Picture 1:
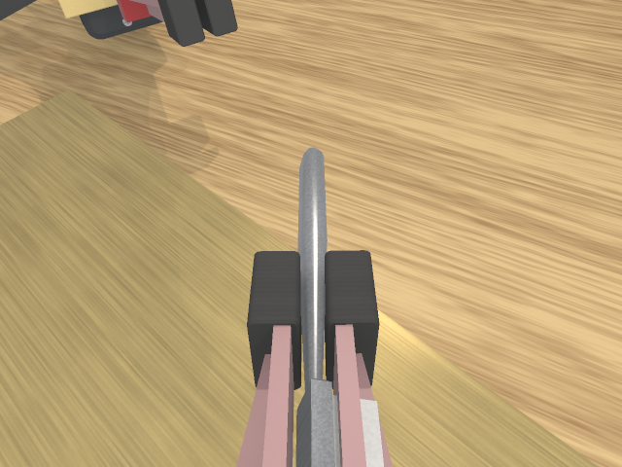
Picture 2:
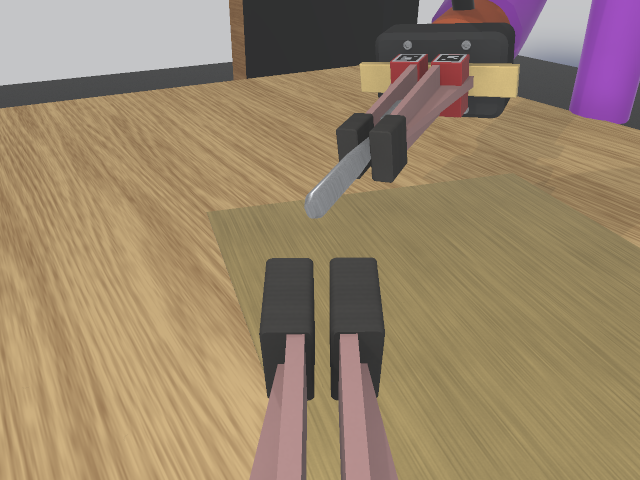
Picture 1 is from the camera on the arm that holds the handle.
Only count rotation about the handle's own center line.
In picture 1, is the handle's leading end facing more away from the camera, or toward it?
away

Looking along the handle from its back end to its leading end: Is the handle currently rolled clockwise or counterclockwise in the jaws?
clockwise

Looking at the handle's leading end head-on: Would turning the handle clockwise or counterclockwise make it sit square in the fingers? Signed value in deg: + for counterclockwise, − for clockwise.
-15
